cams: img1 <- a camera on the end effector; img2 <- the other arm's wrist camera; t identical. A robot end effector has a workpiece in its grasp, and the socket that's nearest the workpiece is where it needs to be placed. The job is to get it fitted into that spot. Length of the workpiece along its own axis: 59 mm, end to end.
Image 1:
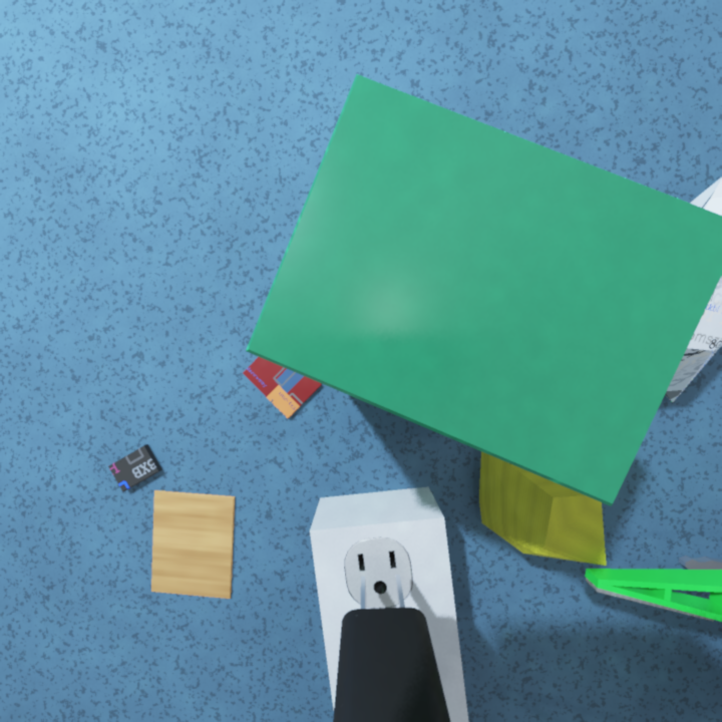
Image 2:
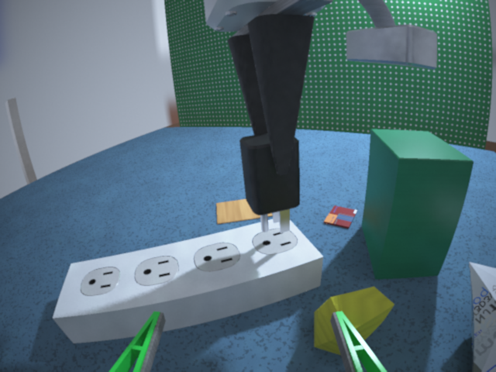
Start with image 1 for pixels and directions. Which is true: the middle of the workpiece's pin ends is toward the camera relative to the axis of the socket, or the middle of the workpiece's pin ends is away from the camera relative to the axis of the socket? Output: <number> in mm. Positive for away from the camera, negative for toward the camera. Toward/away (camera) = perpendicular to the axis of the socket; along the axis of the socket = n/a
0
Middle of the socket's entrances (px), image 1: (378, 573)
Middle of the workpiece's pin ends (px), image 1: (381, 596)
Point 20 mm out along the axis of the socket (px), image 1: (381, 620)
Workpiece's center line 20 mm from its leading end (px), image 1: (386, 655)
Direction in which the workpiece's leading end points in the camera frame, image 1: [0.04, -0.03, 1.00]
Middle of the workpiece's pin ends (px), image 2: (273, 228)
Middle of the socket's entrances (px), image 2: (274, 240)
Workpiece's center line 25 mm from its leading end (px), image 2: (271, 193)
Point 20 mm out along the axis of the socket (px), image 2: (273, 215)
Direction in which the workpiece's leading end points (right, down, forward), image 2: [0.09, 0.91, 0.41]
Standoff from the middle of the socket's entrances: 10 mm
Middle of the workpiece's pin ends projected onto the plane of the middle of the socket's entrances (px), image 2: (274, 241)
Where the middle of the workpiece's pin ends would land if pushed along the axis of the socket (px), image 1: (380, 574)
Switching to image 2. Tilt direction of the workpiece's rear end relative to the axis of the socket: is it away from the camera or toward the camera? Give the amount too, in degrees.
0°
